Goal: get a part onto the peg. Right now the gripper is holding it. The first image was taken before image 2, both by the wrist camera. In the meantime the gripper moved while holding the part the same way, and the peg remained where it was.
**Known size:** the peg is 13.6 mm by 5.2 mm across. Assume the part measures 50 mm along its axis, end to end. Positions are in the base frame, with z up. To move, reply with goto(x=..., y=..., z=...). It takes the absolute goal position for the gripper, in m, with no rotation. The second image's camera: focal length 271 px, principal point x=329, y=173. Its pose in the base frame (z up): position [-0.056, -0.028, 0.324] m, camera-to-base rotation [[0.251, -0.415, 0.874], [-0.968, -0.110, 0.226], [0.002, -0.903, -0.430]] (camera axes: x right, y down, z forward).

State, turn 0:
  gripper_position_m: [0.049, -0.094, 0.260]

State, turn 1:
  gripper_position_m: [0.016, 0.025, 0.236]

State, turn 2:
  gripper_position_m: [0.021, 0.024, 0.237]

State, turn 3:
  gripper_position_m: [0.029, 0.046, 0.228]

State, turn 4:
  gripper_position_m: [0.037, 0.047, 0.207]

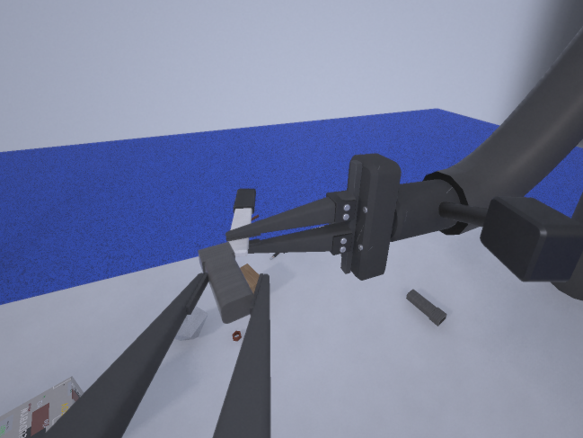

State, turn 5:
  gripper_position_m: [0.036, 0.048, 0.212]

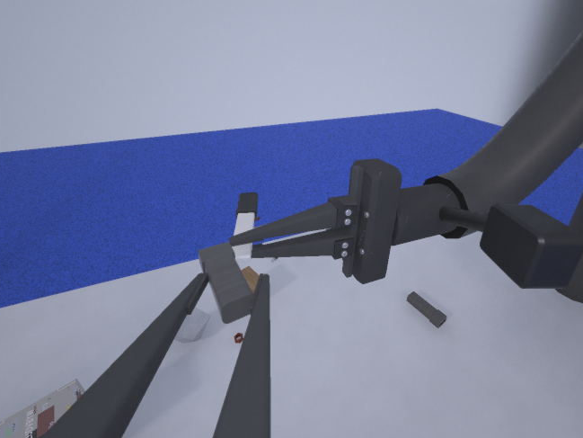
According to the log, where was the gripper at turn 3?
[0.029, 0.046, 0.228]

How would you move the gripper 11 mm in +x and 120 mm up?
goto(x=0.047, y=0.048, z=0.332)
